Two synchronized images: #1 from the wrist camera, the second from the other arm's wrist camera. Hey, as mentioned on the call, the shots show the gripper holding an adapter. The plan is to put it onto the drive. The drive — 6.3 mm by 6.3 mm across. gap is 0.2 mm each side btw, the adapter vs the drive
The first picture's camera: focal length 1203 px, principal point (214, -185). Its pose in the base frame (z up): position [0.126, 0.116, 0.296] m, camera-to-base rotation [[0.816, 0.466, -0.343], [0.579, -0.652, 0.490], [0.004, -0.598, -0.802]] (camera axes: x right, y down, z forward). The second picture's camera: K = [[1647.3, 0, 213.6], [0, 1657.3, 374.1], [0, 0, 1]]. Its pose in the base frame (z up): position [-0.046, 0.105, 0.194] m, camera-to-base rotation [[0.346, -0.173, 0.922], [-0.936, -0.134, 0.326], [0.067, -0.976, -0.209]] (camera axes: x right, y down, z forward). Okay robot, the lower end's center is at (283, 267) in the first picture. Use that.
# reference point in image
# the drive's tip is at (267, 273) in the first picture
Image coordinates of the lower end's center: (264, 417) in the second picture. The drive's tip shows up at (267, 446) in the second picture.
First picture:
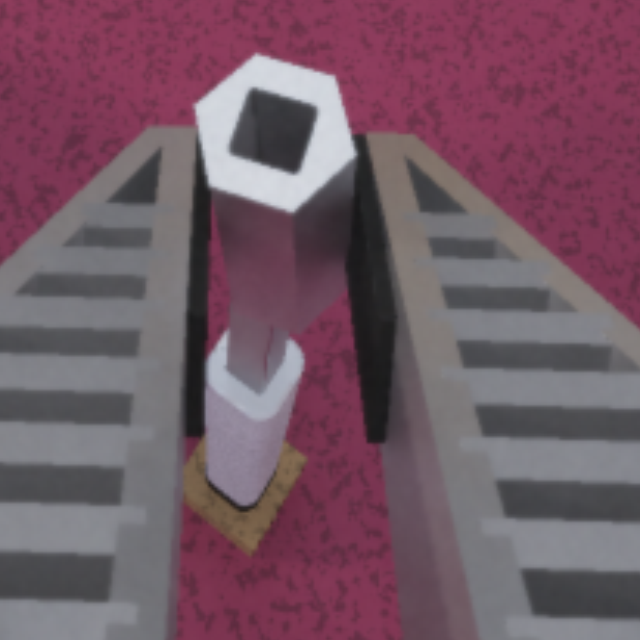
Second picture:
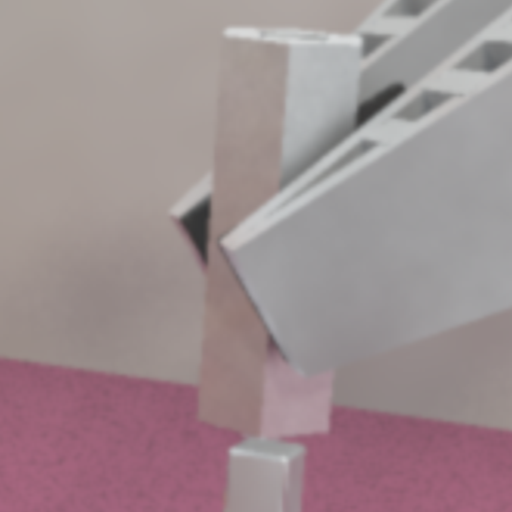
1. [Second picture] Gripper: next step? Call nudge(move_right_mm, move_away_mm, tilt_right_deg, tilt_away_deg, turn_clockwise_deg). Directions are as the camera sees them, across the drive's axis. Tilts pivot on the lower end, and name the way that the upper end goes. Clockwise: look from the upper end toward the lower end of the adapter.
nudge(0.5, -1.7, 0, 4, 16)
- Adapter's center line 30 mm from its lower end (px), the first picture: (276, 164)
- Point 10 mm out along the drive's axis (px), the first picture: (270, 246)
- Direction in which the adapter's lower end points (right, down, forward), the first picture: [0.07, 0.61, 0.79]
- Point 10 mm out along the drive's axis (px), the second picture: (274, 348)
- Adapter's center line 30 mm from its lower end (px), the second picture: (286, 119)
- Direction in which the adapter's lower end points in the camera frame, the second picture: [-0.06, 0.96, 0.28]
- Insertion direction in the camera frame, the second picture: [-0.07, 0.98, 0.21]
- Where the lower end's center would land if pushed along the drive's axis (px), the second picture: (262, 441)
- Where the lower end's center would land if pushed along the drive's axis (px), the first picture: (282, 274)
